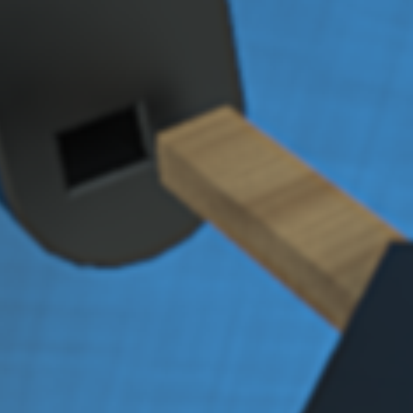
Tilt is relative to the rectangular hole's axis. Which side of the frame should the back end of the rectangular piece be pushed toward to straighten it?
Left

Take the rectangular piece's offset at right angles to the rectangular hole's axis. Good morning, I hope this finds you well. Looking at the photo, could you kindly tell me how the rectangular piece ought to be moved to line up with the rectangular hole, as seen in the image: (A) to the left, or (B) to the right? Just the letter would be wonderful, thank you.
A

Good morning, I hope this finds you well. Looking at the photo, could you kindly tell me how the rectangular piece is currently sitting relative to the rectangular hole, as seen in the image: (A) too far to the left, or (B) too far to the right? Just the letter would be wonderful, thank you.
B

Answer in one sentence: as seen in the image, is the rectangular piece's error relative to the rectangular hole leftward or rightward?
Its error is rightward.

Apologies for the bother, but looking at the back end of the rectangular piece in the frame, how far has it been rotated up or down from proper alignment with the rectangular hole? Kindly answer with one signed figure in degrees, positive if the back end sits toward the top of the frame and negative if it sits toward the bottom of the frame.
-12°

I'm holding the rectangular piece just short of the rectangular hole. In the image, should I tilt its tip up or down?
Down

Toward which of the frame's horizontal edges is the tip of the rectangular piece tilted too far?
Toward the top edge
